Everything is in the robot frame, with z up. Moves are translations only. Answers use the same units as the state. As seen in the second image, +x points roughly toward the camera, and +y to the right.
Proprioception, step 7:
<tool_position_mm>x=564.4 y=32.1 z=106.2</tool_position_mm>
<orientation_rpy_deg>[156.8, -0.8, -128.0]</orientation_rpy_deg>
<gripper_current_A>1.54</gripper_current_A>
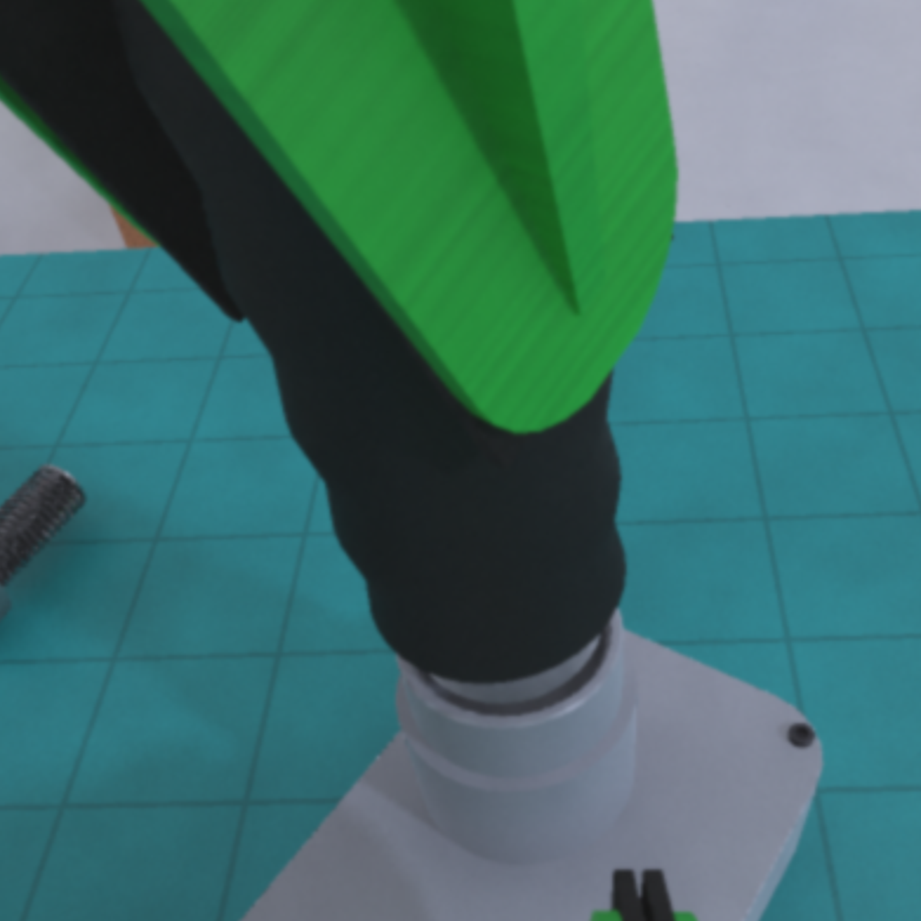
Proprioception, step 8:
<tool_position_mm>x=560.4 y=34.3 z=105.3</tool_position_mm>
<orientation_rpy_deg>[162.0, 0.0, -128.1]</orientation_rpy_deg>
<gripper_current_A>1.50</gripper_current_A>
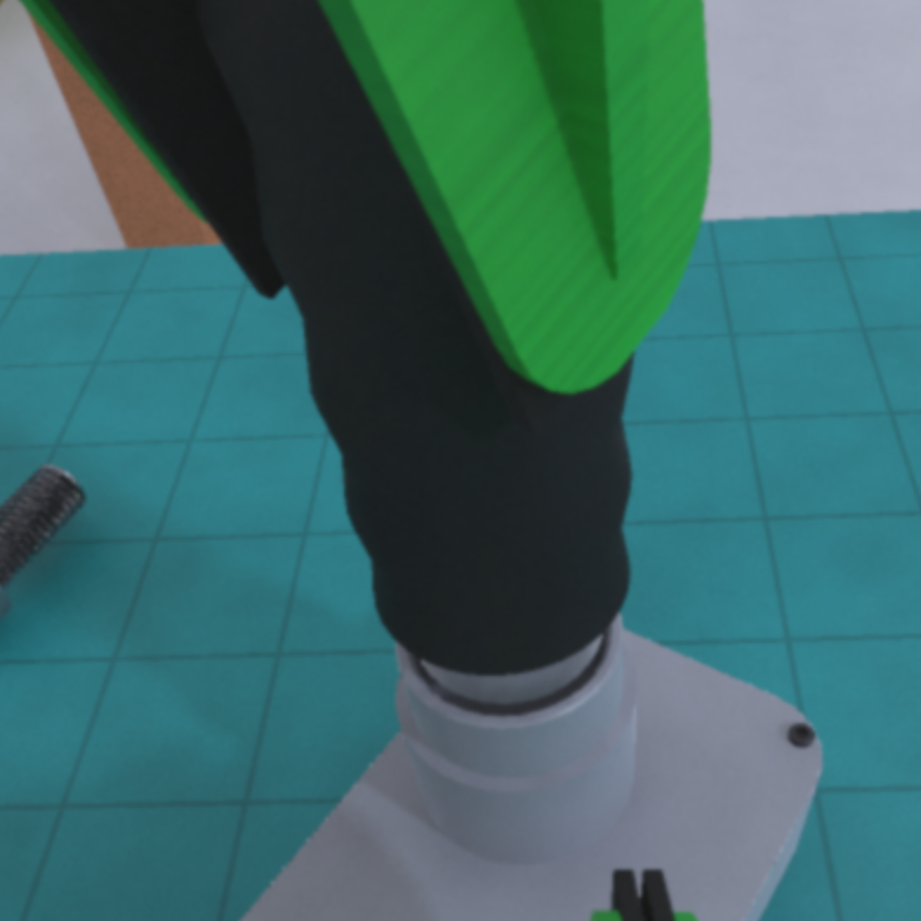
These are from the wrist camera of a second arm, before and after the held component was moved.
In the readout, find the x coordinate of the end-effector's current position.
560.4 mm
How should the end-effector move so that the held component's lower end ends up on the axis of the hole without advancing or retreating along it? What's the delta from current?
x=-0.1 y=-0.1 z=0.0
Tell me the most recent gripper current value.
1.50 A
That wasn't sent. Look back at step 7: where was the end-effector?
x=564.4 y=32.1 z=106.2
